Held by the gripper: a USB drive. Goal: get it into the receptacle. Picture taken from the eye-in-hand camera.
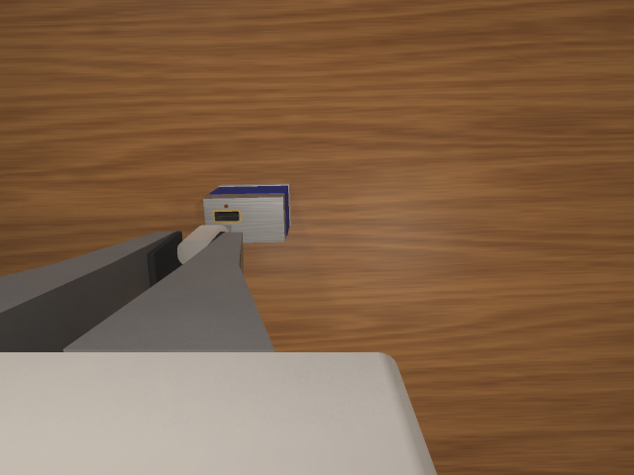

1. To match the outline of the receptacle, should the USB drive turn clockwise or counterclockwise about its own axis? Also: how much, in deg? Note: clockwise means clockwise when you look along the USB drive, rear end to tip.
2° counterclockwise

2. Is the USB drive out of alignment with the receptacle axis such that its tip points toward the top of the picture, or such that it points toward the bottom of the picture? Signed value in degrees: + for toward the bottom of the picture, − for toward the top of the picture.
0
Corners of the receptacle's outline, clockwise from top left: (214, 211), (238, 211), (239, 220), (215, 221)
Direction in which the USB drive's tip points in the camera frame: [-0.01, -0.26, 0.97]
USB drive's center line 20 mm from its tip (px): (208, 240)

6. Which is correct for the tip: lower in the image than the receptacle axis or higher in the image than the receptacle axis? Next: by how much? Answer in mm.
3.1 mm lower

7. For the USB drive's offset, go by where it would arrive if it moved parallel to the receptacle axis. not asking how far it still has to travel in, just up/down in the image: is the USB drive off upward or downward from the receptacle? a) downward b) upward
a
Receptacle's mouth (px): (226, 216)
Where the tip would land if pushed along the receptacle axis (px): (225, 222)
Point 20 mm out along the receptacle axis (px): (218, 225)
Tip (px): (218, 229)
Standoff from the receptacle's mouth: 15.3 mm
